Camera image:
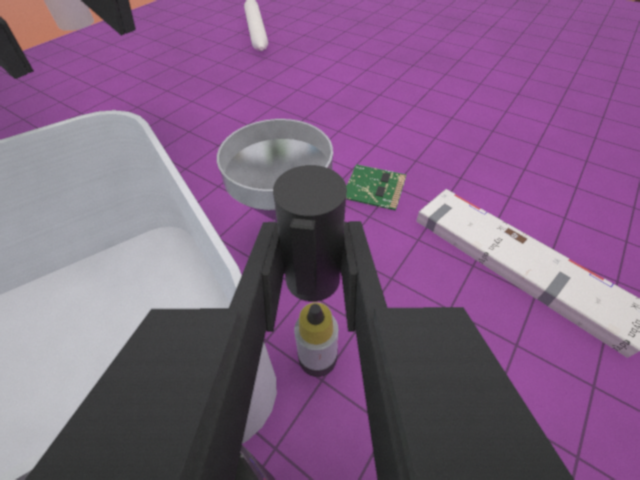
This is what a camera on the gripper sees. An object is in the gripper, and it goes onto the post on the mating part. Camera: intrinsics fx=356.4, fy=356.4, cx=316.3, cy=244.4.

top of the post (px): (315, 308)
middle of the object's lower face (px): (312, 278)
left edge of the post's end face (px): (309, 308)
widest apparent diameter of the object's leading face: 54 px
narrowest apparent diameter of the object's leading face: 46 px
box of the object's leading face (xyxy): [285, 256, 340, 302]
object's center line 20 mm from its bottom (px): (311, 234)
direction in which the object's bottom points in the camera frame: [0.01, 0.62, 0.78]
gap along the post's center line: 24.4 mm
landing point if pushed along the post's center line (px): (315, 317)
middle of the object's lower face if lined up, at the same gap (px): (313, 269)
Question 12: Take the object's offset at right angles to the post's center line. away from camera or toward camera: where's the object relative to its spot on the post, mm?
toward camera, 3.3 mm
